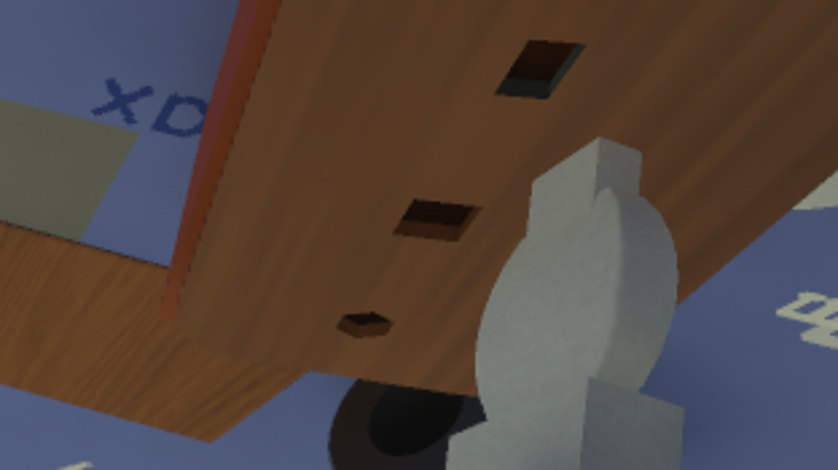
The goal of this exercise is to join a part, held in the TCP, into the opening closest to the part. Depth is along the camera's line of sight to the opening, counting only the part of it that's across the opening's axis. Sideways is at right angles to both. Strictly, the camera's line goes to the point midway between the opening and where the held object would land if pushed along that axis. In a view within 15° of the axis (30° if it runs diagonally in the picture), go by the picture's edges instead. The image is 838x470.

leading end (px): (586, 165)
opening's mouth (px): (538, 70)
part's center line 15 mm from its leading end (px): (569, 325)
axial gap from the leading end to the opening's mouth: 9.1 mm
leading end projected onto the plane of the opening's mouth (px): (601, 72)
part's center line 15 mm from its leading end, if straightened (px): (559, 327)
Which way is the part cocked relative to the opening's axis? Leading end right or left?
left
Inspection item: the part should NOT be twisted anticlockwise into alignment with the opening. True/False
False
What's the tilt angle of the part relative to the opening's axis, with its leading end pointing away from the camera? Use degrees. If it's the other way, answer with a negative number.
1
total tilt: 2°
